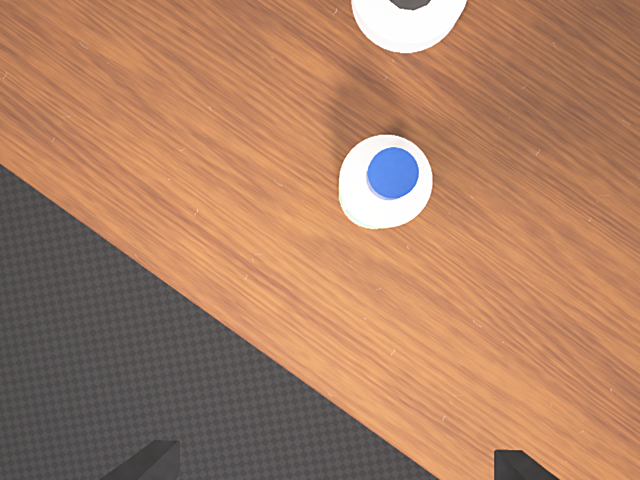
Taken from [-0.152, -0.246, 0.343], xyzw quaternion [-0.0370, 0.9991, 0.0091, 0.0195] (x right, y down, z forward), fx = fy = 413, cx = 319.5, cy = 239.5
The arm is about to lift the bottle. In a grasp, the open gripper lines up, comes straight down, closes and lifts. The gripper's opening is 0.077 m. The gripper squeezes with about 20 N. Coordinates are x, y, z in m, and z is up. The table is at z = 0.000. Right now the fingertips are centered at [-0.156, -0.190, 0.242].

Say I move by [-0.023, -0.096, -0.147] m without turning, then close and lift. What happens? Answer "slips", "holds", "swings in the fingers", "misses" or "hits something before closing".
holds

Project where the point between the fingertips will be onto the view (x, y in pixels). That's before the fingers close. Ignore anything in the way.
[385, 168]

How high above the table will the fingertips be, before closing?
0.095 m

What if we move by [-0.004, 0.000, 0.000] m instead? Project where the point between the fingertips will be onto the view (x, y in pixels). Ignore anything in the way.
[351, 461]

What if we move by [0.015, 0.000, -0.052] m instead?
[296, 379]

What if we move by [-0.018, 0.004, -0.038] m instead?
[389, 414]

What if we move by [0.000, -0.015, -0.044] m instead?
[338, 349]

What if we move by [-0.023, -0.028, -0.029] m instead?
[413, 328]

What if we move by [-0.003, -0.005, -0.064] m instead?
[343, 361]
